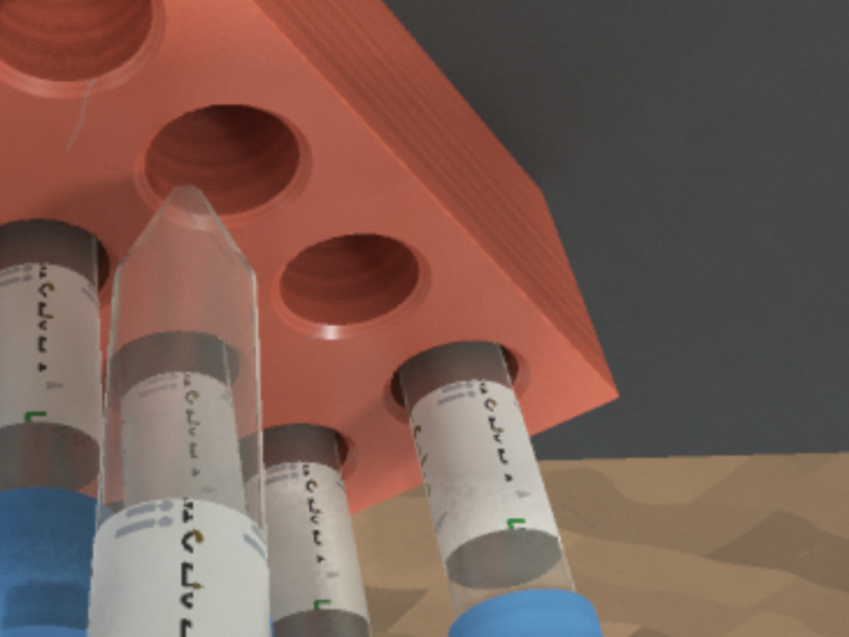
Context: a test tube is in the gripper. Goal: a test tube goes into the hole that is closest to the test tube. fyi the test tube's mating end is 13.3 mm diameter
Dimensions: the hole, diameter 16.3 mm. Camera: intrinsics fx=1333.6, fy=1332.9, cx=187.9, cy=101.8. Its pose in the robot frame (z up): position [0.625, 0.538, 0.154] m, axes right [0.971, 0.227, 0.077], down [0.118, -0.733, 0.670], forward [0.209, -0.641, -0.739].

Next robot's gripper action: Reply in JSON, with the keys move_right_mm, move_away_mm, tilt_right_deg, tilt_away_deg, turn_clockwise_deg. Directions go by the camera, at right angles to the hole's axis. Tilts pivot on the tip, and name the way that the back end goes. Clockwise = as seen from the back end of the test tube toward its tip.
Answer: {"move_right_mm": 4.0, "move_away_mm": 2.0, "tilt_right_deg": 5, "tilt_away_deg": 3, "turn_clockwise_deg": 0}

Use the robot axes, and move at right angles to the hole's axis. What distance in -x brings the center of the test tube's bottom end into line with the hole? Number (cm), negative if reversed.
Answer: -0.4

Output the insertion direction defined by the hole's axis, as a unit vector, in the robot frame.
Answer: [0.00, 0.00, -1.00]

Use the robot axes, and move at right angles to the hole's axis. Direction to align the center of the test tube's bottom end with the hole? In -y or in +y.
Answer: -y

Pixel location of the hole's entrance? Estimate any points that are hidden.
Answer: (223, 170)

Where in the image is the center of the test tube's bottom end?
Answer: (186, 196)

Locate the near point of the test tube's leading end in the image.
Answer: (184, 184)

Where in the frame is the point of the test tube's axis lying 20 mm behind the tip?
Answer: (183, 354)

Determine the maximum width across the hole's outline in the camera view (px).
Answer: 156

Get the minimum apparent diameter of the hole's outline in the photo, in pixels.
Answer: 110

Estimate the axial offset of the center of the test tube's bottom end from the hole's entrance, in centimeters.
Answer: 0.5

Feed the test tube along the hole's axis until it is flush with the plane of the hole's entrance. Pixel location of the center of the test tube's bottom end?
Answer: (182, 161)

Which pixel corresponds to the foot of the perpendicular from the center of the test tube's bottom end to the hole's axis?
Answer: (228, 205)

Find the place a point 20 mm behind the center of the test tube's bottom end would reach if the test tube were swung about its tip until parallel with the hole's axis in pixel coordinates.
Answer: (203, 359)
